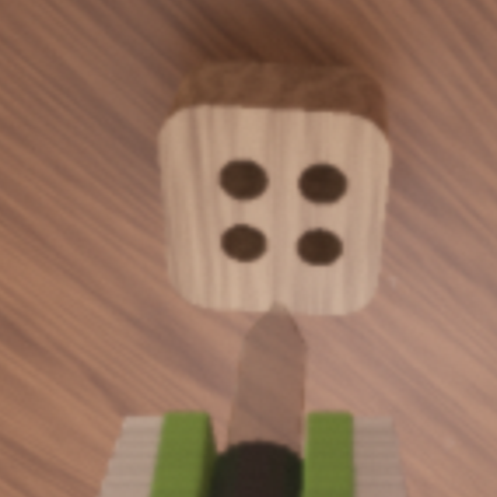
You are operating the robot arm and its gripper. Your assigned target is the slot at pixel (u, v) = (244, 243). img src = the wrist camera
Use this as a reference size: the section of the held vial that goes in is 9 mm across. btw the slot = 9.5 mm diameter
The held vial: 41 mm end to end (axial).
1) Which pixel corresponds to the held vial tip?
(278, 308)
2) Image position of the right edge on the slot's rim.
(268, 247)
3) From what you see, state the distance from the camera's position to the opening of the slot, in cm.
16.5 cm
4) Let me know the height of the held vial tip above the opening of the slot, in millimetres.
39 mm
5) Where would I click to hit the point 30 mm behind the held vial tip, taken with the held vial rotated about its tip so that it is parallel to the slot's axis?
(256, 485)
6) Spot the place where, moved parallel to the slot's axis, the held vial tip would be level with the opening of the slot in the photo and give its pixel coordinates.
(296, 164)
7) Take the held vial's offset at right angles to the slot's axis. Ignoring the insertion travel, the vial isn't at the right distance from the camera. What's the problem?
It's too close to the camera.
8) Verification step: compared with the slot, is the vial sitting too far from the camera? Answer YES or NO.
NO
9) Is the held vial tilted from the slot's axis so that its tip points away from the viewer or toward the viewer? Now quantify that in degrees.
toward, 1°
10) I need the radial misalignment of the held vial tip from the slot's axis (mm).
21 mm
